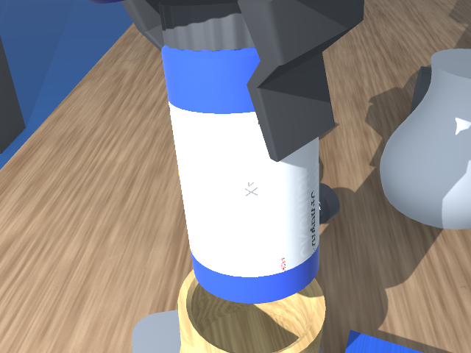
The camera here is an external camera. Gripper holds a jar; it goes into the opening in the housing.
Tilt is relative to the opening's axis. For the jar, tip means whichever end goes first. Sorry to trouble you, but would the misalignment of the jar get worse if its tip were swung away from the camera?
No
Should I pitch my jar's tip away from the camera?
Yes.
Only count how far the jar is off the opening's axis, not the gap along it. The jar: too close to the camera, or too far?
Too far
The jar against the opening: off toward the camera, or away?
away
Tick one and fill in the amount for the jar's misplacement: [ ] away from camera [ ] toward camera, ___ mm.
Away from camera, 1 mm
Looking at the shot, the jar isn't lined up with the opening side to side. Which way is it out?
Right
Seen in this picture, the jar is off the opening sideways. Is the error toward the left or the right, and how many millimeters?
Toward the right, 1 mm
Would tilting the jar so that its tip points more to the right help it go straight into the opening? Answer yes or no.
no
